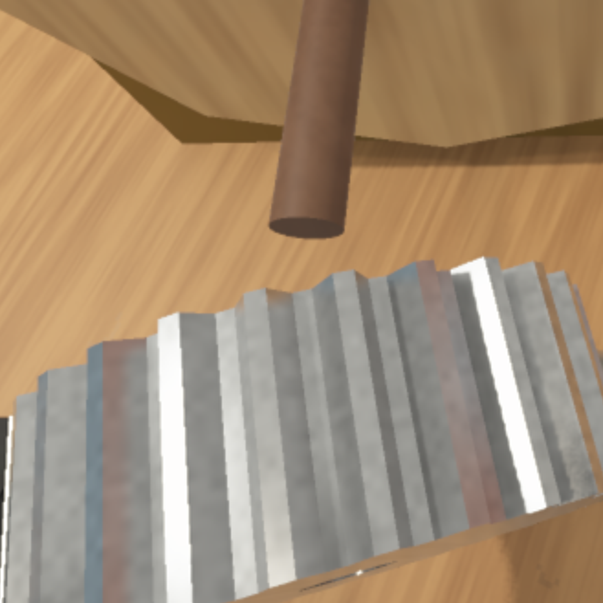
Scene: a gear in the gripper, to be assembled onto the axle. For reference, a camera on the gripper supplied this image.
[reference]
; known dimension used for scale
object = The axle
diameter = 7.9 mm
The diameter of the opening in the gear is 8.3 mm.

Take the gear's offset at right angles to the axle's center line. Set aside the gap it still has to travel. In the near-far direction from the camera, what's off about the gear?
It's too near the camera.
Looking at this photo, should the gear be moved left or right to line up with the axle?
It should be moved left.
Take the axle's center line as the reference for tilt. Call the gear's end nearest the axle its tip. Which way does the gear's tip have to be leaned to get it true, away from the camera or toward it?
Toward
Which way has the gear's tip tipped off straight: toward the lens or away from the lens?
Away from the lens, by 5°.
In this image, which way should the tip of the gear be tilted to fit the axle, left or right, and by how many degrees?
Right, 14 degrees
